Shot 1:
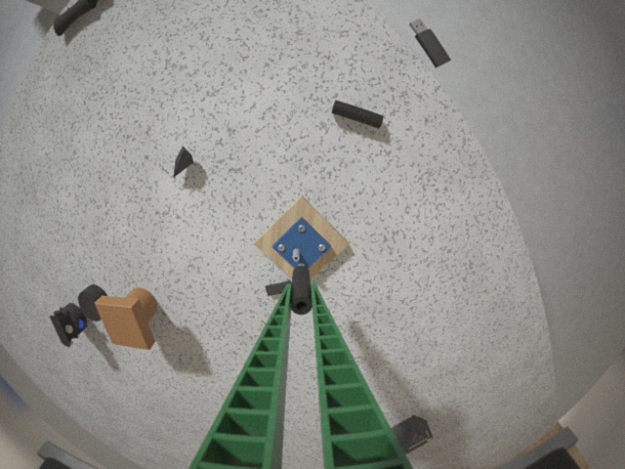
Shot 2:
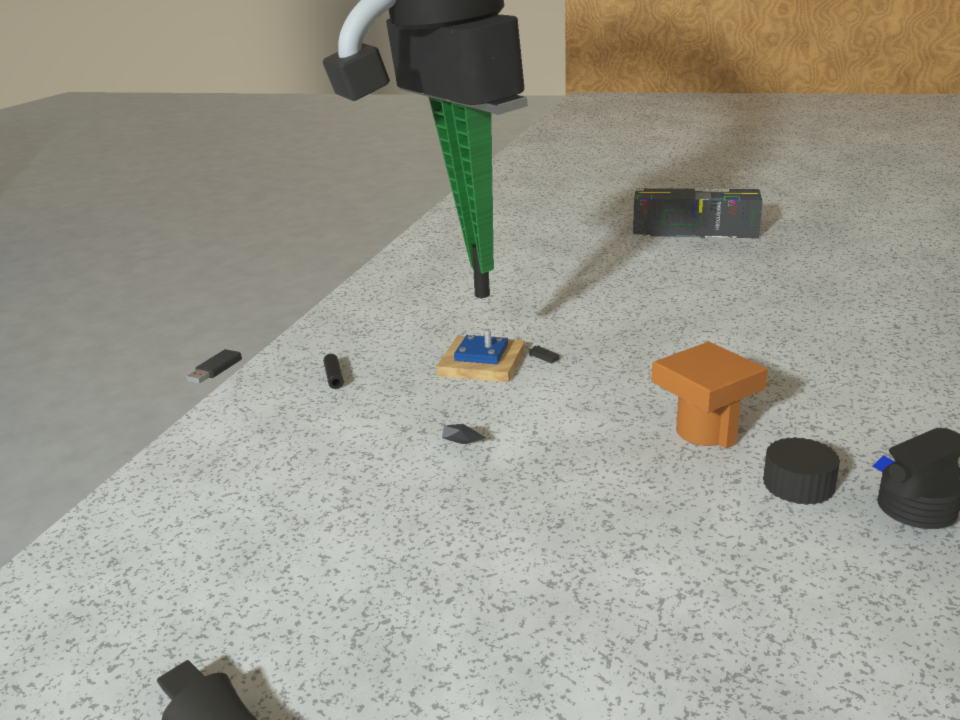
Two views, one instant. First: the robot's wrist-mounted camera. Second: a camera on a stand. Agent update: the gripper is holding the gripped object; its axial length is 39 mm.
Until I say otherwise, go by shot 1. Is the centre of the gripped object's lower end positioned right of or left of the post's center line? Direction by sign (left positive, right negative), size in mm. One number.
-3.7
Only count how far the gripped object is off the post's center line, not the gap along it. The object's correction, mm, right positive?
-3.7 mm
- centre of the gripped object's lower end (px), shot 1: [301, 273]
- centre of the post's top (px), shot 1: [296, 258]
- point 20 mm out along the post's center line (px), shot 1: [295, 270]
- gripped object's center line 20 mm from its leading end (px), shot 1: [301, 288]
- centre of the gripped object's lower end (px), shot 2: [482, 295]
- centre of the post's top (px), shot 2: [487, 329]
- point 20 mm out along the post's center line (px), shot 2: [486, 305]
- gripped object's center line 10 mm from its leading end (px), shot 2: [481, 282]
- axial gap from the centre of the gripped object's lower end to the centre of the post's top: 26.6 mm
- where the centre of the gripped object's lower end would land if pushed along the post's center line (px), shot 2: [484, 328]
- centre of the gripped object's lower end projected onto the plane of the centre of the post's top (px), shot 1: [301, 257]
